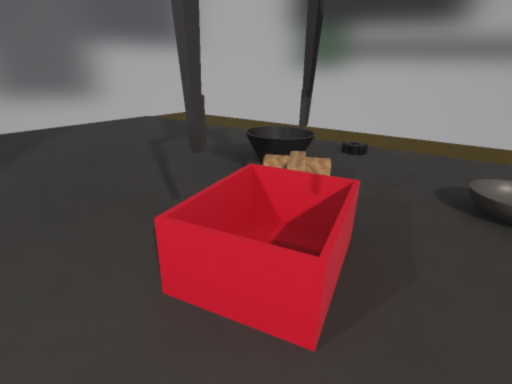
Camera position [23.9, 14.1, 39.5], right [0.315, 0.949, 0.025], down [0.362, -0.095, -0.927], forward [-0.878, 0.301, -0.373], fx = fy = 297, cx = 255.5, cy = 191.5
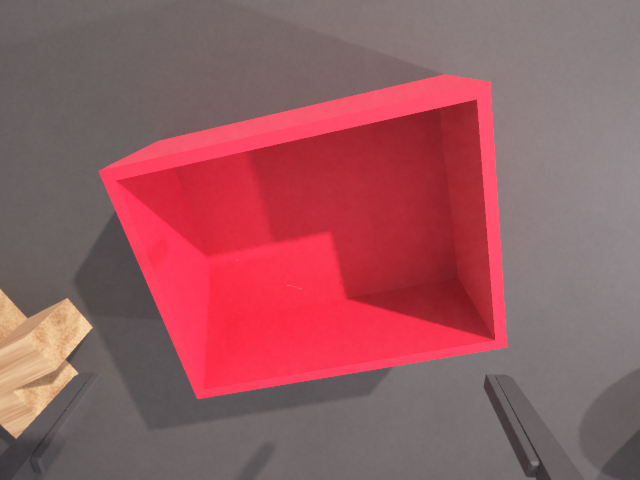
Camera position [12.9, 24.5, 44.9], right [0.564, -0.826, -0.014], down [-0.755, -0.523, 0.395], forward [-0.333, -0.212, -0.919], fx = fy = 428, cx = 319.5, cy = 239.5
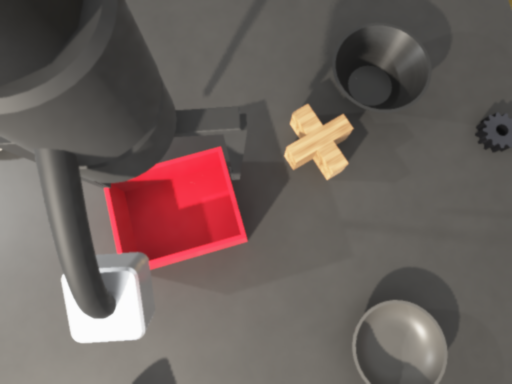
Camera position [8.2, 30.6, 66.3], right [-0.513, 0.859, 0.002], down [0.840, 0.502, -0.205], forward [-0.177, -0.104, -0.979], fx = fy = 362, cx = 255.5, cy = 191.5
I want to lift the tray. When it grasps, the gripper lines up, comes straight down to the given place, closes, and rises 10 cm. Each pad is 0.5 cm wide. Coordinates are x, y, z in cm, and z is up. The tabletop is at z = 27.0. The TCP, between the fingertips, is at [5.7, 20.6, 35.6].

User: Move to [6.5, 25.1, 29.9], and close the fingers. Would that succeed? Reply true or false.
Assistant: true

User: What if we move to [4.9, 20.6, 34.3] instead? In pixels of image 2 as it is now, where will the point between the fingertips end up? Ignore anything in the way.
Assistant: [282, 364]

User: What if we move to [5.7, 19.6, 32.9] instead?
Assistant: [324, 337]
